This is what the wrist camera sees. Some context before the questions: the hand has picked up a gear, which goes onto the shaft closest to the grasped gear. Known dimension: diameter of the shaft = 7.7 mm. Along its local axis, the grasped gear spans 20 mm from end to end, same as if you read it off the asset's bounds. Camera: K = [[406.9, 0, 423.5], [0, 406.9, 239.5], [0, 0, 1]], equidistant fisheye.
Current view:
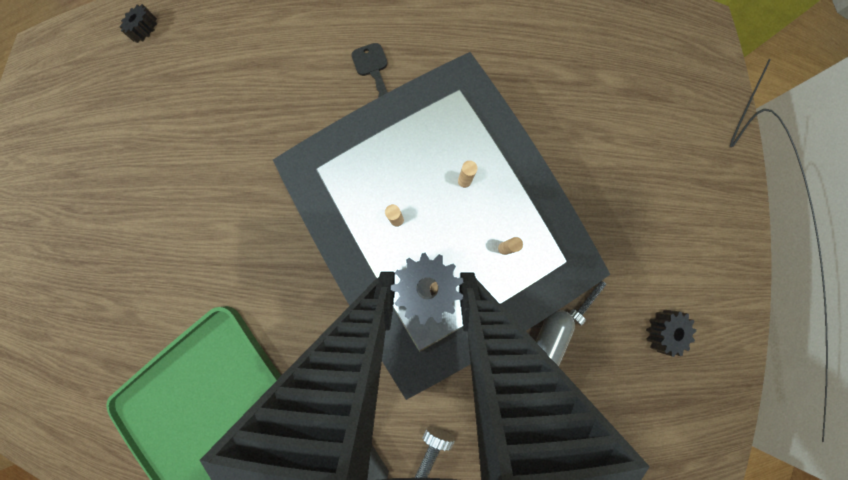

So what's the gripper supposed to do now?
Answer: Shift the gear 5 mm to the right and 2 mm toward the bottom of the picture. Then guide it straight on.
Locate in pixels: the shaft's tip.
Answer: (438, 290)
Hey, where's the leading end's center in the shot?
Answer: (427, 287)
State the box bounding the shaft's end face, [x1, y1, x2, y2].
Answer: [430, 282, 446, 298]
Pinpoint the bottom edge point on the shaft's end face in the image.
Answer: (438, 298)
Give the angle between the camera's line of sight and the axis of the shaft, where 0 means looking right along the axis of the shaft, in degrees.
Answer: 2°
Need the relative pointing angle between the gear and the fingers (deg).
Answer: 29°
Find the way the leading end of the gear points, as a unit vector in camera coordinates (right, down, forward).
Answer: [0.01, 0.09, 1.00]
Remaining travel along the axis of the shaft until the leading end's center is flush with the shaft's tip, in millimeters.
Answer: Can't tell exactly when looking along the axis: roughly 0 to 13 mm. A look from the side would settle it.
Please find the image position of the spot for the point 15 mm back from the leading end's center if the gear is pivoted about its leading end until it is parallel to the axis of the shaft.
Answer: (427, 288)
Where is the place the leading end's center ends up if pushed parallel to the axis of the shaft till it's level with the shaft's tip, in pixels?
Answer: (427, 287)
